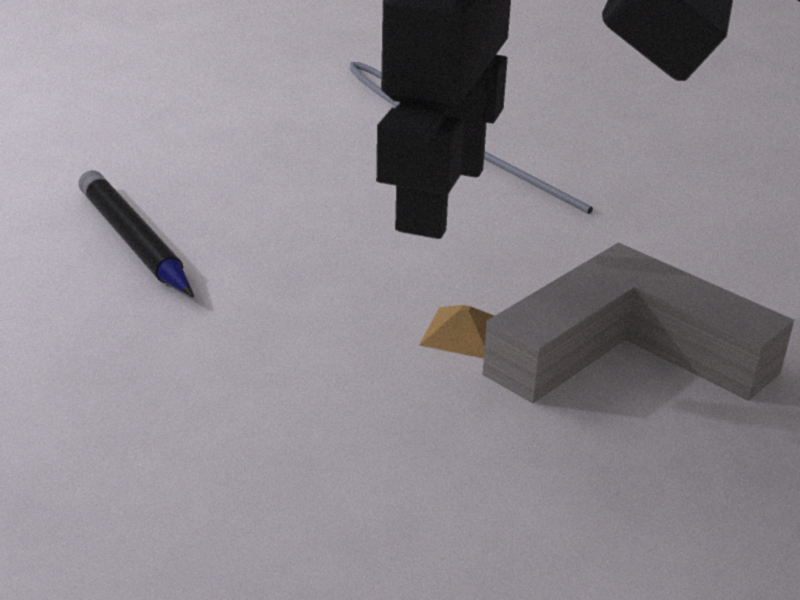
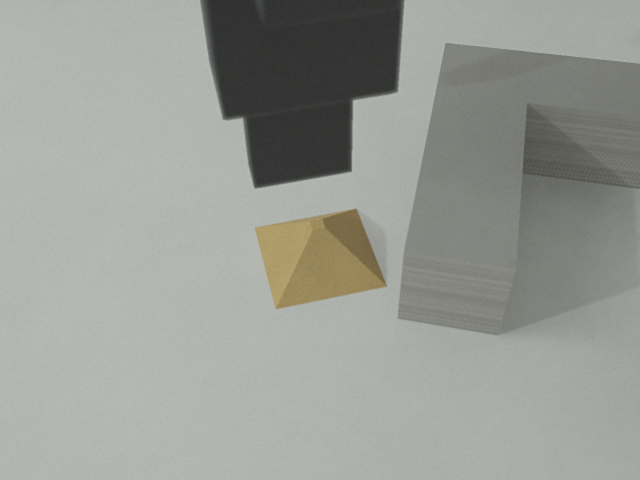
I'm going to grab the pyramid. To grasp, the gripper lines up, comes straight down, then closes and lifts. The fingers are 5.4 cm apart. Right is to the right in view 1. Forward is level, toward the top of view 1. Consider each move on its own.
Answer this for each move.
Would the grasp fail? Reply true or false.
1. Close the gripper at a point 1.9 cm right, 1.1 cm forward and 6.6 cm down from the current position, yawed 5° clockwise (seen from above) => true
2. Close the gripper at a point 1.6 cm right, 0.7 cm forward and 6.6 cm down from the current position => true
